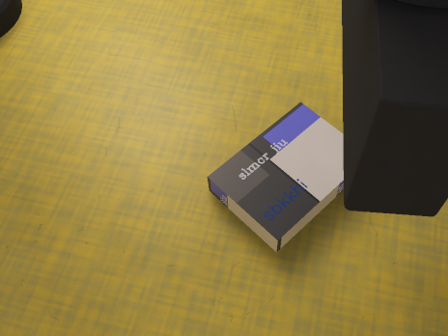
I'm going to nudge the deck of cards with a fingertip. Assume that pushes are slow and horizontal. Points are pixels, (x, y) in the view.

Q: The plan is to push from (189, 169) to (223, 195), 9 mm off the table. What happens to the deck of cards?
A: It slides, and turns counterclockwise by about 15° (seen from above).
